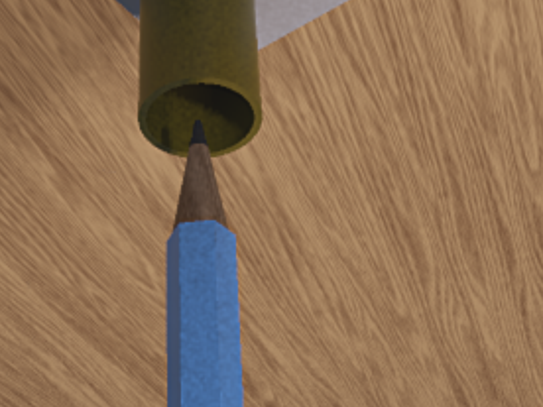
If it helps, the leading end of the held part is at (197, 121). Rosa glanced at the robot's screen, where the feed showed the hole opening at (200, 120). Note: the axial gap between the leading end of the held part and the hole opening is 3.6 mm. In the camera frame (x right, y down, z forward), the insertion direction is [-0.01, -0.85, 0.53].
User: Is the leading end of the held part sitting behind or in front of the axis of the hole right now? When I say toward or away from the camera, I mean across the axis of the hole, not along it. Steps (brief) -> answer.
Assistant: Leading end at (197, 121), hole at (200, 120)
Gap along the axis ≈ 3.6 mm
Pushed straight in, it lands at (197, 105)
Its miss has a component of 14.7 px toward the viewer
Scale that way ≈ 3.89 px/mm
Offset = 14.7 / 3.89 = 3.8 mm
Answer: In front
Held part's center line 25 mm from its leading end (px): (201, 248)
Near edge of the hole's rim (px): (199, 83)
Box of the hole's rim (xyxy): [146, 83, 254, 153]
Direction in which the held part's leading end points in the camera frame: [-0.01, -0.85, 0.53]
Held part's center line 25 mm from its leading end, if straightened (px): (201, 248)
